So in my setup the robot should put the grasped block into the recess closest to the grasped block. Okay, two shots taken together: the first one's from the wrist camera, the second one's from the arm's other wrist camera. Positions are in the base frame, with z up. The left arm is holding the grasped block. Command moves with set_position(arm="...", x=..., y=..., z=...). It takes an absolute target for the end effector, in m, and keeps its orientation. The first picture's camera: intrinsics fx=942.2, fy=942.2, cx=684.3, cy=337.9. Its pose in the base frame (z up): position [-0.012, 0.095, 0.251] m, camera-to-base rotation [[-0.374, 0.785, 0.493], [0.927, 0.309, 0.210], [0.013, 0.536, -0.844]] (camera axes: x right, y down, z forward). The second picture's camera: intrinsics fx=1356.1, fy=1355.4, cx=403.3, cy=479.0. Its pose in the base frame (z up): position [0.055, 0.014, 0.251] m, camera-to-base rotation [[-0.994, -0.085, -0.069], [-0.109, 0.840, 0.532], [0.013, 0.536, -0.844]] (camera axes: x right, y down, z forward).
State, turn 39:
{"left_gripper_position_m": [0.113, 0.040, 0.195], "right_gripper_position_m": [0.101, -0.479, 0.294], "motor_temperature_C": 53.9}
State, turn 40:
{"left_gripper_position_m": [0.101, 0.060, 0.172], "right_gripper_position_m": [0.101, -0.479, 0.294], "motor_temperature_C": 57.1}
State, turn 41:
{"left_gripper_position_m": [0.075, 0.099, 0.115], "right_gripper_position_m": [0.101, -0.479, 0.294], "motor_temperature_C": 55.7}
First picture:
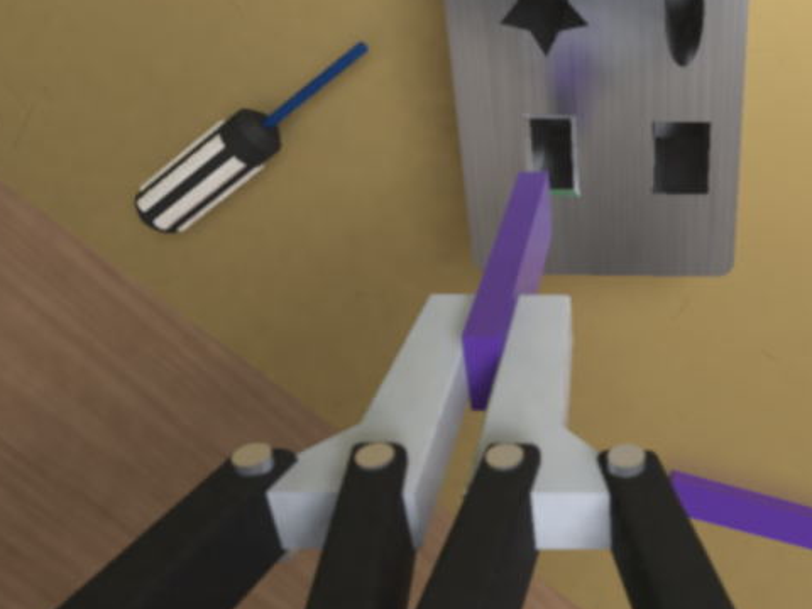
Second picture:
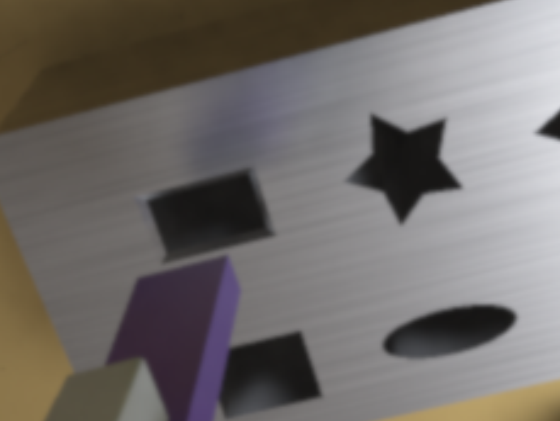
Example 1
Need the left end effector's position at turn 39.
[0.113, 0.040, 0.195]
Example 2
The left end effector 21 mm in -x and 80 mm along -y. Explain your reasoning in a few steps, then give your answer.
Now at [0.075, 0.099, 0.115]
Move by [-0.021, -0.080, 0.000]
x: 0.075 - 0.021 = 0.054
y: 0.099 - 0.080 = 0.019
z: 0.115 + 0.000 = 0.115
So: set_position(arm="left", x=0.054, y=0.019, z=0.115)
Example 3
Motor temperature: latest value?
55.7 C
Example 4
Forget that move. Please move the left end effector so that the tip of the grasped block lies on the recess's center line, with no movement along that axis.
set_position(arm="left", x=0.076, y=0.100, z=0.115)
